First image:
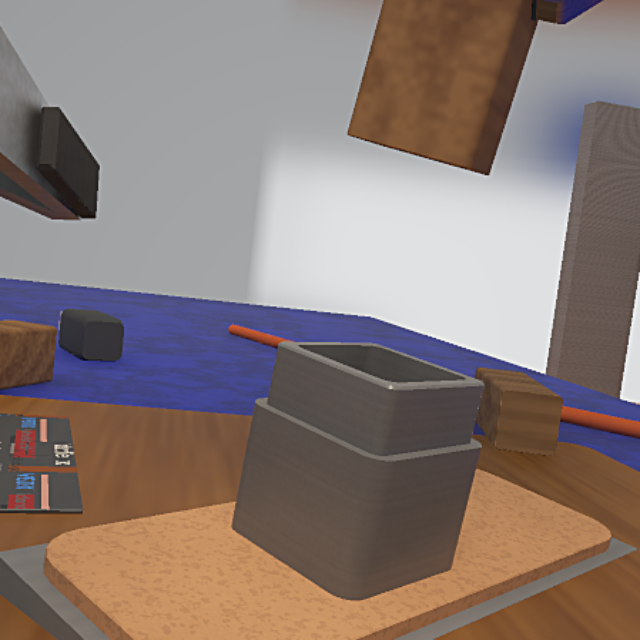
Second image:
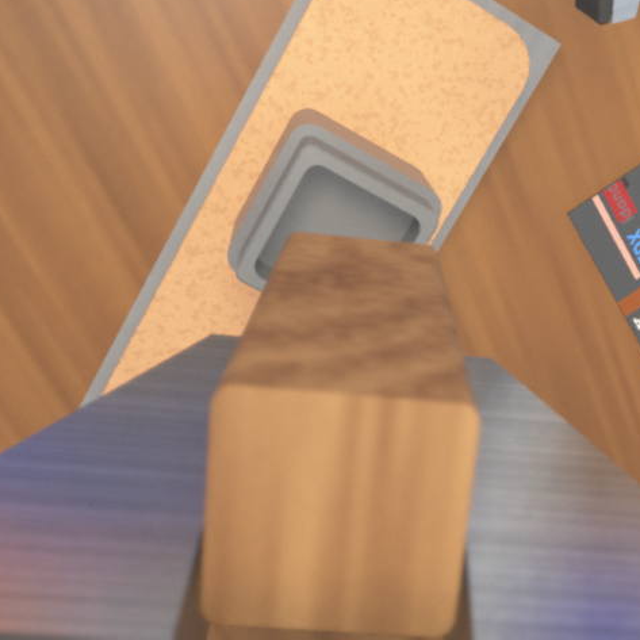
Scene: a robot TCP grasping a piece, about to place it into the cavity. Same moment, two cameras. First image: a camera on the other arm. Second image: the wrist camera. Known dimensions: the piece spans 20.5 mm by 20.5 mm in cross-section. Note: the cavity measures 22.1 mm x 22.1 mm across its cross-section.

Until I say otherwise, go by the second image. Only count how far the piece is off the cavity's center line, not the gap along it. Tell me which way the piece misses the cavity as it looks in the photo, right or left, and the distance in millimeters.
Right, 1.1 millimeters
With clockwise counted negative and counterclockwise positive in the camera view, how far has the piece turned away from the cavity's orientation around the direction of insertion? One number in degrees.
+24°
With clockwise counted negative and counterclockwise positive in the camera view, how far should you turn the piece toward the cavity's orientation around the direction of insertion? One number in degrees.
-24°
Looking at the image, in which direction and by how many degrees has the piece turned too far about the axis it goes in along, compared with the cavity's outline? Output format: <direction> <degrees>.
counterclockwise 24
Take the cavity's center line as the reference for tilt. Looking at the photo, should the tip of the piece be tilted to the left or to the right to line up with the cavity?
To the left.
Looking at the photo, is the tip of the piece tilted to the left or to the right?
To the right.
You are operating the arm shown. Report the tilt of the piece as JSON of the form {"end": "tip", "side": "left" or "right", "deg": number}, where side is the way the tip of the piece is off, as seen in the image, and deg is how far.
{"end": "tip", "side": "right", "deg": 5}
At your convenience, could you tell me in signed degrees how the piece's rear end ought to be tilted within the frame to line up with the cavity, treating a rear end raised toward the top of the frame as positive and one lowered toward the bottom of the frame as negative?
-3°
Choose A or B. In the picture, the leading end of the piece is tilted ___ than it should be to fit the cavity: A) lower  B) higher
A
